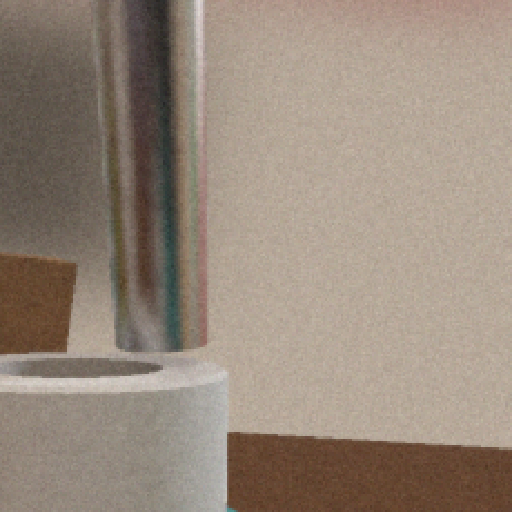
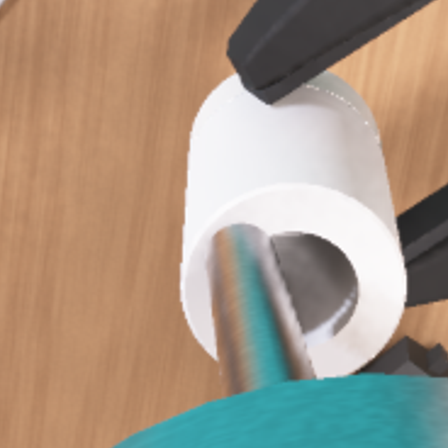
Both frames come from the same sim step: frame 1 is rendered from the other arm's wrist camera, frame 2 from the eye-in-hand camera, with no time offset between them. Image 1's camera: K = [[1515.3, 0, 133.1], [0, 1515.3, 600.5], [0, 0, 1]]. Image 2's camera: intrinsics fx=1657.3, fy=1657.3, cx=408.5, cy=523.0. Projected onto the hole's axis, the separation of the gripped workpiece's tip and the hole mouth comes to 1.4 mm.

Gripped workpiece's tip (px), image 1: [161, 344]
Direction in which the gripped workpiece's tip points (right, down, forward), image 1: [0.05, 0.94, 0.34]
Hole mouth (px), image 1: [73, 367]
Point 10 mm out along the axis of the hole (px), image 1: [72, 221]
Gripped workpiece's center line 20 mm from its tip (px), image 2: [263, 357]
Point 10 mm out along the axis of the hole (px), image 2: [297, 340]
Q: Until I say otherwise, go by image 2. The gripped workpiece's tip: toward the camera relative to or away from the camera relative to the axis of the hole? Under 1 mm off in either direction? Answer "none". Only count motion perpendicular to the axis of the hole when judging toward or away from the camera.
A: Toward
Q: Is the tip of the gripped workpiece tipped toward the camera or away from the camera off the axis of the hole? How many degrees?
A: 0°
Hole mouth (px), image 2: [294, 291]
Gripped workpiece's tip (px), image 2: [240, 256]
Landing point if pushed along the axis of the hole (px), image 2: [240, 249]
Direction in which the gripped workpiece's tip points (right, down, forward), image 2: [-0.18, -0.56, 0.81]
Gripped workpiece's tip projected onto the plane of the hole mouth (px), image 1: [161, 363]
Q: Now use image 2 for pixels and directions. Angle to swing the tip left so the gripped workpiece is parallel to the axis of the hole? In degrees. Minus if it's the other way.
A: -5
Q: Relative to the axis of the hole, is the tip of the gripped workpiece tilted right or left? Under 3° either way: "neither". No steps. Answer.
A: Left
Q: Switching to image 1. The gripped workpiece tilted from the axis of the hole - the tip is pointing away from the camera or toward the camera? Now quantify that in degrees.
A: 5° away
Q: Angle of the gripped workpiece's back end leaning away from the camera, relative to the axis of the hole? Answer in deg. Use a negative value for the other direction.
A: -5
